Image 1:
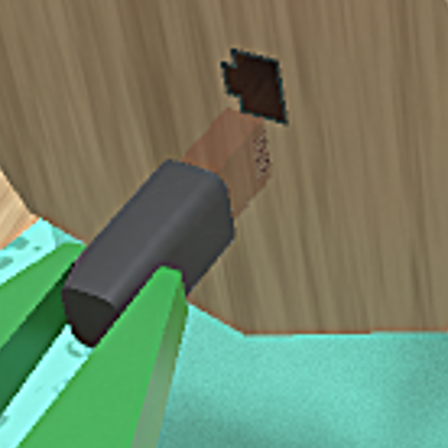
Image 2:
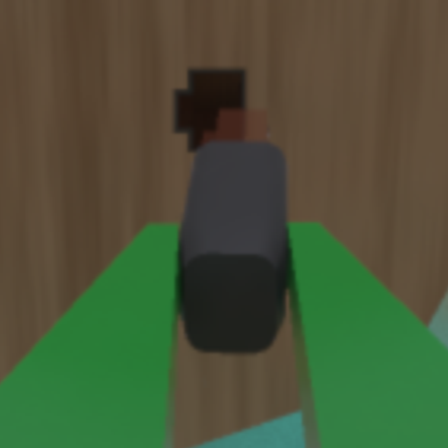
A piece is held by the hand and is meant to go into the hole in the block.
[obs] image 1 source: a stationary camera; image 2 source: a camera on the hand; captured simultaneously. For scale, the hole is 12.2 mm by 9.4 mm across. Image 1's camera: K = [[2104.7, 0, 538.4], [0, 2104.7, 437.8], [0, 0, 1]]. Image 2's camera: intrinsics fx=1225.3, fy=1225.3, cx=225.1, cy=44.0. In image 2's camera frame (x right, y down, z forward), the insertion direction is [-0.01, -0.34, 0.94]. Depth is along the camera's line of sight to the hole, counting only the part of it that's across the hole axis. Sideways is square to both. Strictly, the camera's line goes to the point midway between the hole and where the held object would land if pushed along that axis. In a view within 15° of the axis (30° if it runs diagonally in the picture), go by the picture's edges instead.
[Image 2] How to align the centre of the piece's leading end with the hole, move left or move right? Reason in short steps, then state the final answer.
Tip at (243, 148), hole at (216, 111)
Gap along the axis ≈ 11.0 mm
Pushed straight in, it lands at (242, 117)
Its miss has a component of 25.1 px right
Scale that way ≈ 6.75 px/mm
Offset = 25.1 / 6.75 = 3.7 mm
So: Left
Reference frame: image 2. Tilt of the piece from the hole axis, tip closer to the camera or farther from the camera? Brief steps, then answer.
Tip at (243, 148)
30 mm back along its center line: (235, 244)
If it were straight, that would be at (250, 254)
The difference has a component of 10.8 px closer to the camera
At about 7.59 px/mm, that's 10.8 / 7.59 = 1.4 mm
Its rear end leans asin(1.4 / 30) = 3° that way, so its tip points farther from the camera
So: Farther
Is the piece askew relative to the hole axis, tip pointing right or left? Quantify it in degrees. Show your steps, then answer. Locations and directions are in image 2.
Tip at (243, 148)
30 mm back along its center line: (235, 244)
If it were straight, that would be at (250, 254)
The difference has a component of 14.2 px left
At about 8.57 px/mm, that's 14.2 / 8.57 = 1.7 mm
Its rear end leans asin(1.7 / 30) = 3° that way, so its tip points right
So: 3 degrees right
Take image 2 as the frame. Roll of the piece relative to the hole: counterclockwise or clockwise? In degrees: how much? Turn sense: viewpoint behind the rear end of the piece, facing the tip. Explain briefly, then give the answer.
Across its tip, its midline runs from (212, 147) to (275, 148)
Matched to the hole, that would run from (212, 147) to (275, 149)
So it's rolled about 1° counterclockwise
So: 1 degree counterclockwise
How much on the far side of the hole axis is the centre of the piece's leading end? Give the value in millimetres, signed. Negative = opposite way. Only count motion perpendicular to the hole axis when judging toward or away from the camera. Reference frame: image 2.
+1.1
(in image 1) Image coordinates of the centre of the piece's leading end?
(250, 141)
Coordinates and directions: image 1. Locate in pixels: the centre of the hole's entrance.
(259, 87)
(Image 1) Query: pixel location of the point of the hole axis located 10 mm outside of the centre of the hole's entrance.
(230, 126)
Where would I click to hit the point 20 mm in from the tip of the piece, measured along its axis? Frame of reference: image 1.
(182, 219)
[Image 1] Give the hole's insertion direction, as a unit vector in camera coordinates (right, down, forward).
[0.37, -0.72, 0.58]
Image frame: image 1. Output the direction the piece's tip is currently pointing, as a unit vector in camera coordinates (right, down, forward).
[0.42, -0.67, 0.60]
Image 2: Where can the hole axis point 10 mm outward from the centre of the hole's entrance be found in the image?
(217, 138)
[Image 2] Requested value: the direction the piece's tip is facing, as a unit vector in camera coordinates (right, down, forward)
[0.05, -0.29, 0.96]
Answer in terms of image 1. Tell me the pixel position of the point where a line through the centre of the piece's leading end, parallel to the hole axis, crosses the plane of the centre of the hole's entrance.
(281, 97)
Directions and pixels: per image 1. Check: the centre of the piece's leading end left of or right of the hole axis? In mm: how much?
3.7 mm right
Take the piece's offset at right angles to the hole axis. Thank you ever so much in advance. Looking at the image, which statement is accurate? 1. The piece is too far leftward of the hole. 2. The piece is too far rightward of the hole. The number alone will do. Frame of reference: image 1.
2
